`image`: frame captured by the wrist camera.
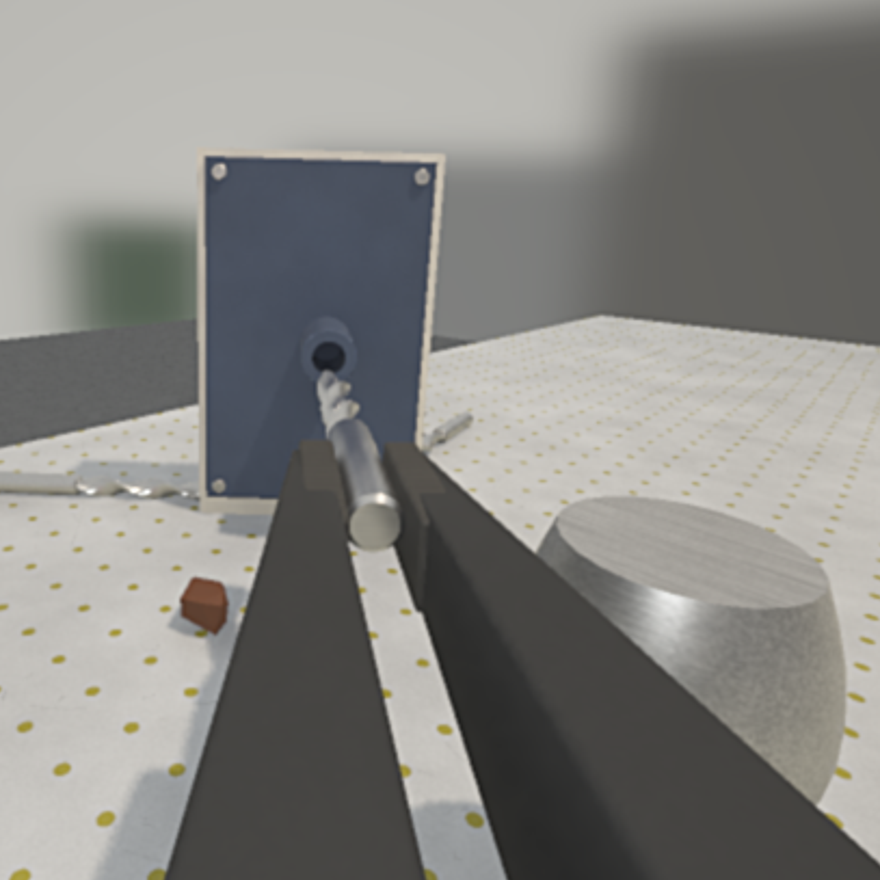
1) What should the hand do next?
It's lined up and straight, so slide it straight in.

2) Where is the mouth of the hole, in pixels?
(328, 358)

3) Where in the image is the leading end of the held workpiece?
(332, 384)

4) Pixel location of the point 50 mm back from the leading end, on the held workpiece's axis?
(346, 432)

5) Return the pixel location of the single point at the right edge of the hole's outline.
(345, 358)

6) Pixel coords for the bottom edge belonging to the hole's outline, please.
(328, 374)

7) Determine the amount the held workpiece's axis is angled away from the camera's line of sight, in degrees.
12°

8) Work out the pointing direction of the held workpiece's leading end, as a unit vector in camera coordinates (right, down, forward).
[0.00, -0.22, 0.98]

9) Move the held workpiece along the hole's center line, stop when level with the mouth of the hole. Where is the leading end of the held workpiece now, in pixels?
(327, 359)
